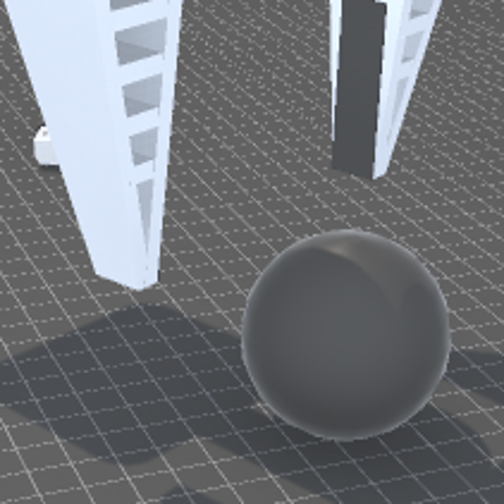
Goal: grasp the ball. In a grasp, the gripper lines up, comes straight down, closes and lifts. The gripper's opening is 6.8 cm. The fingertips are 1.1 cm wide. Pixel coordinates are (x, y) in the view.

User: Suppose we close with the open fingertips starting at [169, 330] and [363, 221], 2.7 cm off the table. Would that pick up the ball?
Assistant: No
